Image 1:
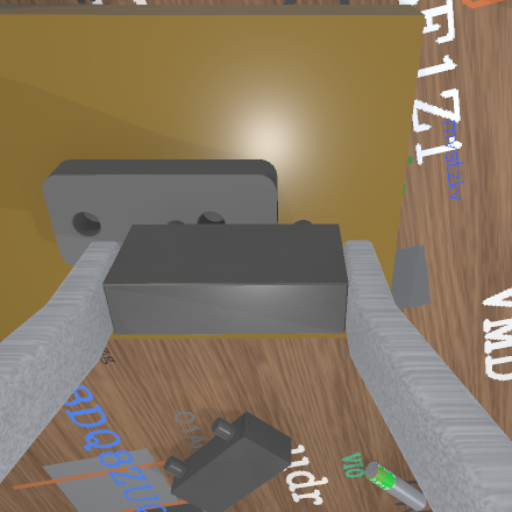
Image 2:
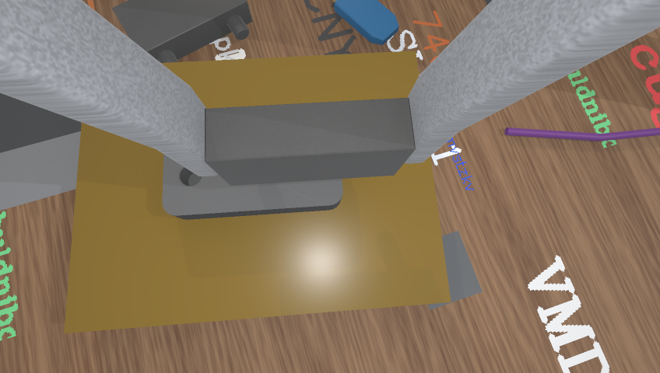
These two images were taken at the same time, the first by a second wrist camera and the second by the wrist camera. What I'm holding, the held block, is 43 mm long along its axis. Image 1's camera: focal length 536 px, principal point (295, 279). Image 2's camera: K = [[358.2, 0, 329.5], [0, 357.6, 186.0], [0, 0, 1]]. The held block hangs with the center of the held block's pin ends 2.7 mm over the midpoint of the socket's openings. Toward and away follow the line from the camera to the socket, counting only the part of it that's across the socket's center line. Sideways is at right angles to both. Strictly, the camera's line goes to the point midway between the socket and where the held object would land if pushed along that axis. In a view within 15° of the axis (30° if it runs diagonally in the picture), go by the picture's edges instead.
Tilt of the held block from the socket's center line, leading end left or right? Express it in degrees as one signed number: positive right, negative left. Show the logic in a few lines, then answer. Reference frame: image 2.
Leading end at (312, 167)
30 mm back along its center line: (310, 143)
If it were straight, that would be at (310, 143)
The difference has a component of 0.0 px left
At about 2.94 px/mm, that's 0.0 / 2.94 = 0.0 mm
Its rear end leans asin(0.0 / 30) = 0° that way
=> 0
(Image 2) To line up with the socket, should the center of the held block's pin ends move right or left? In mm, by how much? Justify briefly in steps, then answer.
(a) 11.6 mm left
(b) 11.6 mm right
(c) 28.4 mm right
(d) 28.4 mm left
Leading end at (312, 167), socket at (240, 171)
Gap along the axis ≈ 2.7 mm
Pushed straight in, it lands at (312, 169)
Its miss has a component of 67.4 px right
Scale that way ≈ 2.37 px/mm
Offset = 67.4 / 2.37 = 28.4 mm
=> d
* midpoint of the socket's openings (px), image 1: (148, 225)
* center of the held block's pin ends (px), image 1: (240, 230)
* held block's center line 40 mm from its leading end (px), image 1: (229, 302)
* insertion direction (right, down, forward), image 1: [-0.01, -0.56, 0.83]
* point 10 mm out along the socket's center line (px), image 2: (234, 165)
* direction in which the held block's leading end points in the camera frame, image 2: [-0.03, 0.22, 0.97]
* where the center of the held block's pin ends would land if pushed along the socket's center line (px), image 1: (240, 226)
